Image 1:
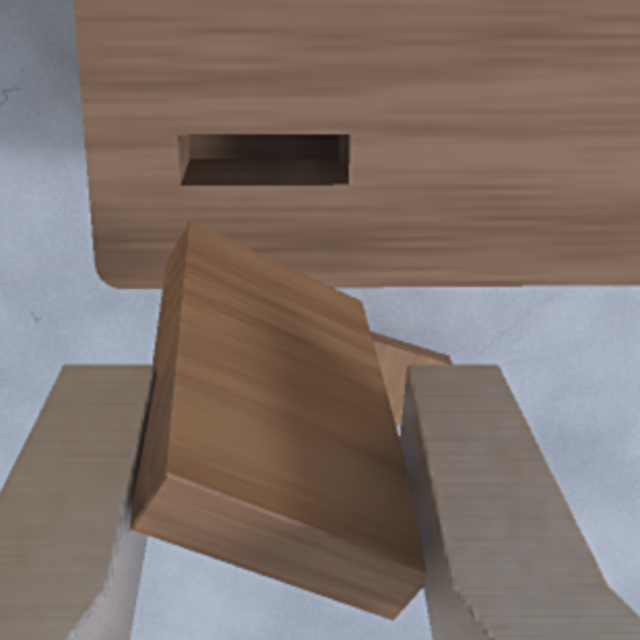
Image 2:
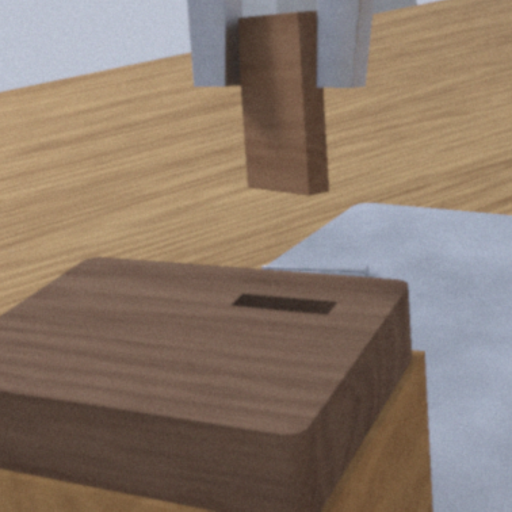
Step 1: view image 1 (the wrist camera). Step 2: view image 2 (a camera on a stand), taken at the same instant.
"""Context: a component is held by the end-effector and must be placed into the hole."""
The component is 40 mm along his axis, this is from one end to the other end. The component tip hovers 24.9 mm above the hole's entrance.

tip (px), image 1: (266, 281)
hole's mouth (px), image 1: (264, 160)
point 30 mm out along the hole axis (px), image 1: (265, 226)
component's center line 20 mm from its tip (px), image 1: (274, 387)
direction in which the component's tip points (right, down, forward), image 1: [-0.06, -0.47, 0.88]
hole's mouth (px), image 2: (283, 303)
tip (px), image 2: (287, 189)
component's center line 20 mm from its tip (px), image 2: (281, 103)
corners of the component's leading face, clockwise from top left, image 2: (247, 187), (267, 184), (329, 191), (308, 195)
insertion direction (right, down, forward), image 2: [0.11, 0.95, 0.28]
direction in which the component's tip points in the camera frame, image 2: [0.08, 0.99, 0.14]
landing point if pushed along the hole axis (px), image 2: (296, 290)
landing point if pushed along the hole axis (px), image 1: (265, 216)
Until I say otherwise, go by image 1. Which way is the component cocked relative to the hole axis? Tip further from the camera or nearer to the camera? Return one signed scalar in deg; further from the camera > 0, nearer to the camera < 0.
-8
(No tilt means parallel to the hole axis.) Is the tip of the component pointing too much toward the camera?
Yes
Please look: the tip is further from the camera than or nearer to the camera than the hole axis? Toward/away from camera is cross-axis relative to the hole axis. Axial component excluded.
further
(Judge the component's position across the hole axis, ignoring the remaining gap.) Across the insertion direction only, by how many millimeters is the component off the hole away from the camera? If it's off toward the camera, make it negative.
+8.3 mm
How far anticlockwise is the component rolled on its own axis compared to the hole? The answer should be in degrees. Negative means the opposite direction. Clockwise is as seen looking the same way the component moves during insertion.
-29
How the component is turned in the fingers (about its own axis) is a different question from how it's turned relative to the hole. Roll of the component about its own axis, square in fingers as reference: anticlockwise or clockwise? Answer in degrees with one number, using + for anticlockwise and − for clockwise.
-29
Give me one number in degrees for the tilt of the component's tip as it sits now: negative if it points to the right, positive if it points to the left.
+2°
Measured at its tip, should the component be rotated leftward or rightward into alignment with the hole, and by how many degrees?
Rightward, 2°
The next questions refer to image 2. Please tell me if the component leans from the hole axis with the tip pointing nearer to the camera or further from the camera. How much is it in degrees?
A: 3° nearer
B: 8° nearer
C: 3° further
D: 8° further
B
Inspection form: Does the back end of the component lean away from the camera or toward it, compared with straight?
The back end leans 8° away from the camera.
